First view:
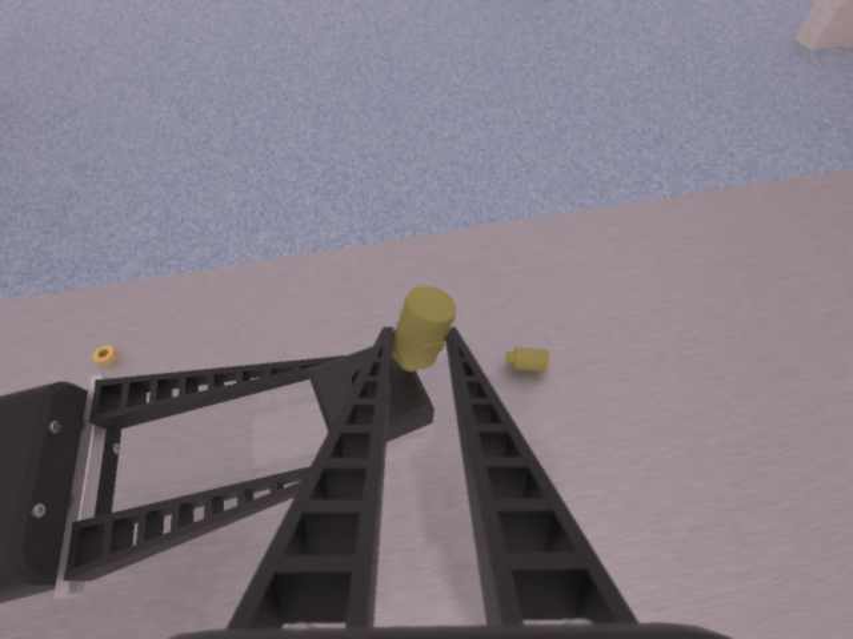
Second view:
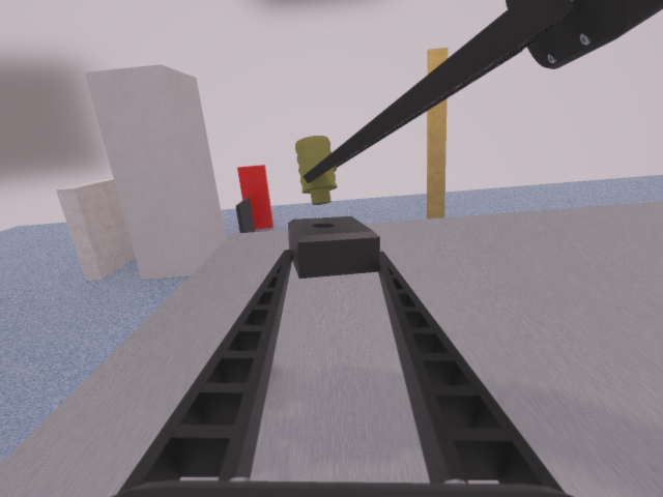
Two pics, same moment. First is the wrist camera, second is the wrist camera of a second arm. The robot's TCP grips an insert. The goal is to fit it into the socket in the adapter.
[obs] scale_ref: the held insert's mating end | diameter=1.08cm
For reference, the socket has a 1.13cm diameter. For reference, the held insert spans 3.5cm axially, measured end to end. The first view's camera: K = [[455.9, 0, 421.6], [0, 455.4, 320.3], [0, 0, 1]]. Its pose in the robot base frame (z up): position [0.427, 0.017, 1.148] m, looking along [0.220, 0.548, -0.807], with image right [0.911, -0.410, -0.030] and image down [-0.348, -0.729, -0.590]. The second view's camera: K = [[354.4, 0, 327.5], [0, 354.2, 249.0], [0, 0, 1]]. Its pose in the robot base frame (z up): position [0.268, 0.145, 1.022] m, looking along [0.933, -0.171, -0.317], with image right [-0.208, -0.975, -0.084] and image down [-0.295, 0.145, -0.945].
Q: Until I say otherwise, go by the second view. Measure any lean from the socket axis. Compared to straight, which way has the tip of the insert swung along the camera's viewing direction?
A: Toward the camera
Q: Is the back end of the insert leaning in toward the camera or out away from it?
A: away
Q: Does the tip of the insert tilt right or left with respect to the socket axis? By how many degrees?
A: right, 7.8 deg
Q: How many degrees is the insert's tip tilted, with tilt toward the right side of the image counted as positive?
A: 7.8°
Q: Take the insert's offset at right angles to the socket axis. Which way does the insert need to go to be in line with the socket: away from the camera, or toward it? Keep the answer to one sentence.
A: It needs to go toward the camera.
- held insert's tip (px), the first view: [409, 361]
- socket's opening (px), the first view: [364, 380]
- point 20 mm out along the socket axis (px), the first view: [360, 357]
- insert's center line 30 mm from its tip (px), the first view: [428, 311]
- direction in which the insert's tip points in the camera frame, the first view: [-0.26, 0.68, 0.69]
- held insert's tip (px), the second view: [321, 203]
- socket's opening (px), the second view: [323, 225]
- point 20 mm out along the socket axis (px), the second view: [322, 185]
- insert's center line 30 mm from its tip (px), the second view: [313, 149]
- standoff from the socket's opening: 8.1 mm
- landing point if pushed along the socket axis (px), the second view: [322, 217]
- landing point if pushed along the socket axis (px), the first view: [409, 370]
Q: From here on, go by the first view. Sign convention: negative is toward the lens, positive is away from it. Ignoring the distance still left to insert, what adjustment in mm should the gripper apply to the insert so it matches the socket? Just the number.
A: -2.6
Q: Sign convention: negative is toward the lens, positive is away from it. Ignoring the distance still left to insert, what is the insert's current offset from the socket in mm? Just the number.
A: 2.6
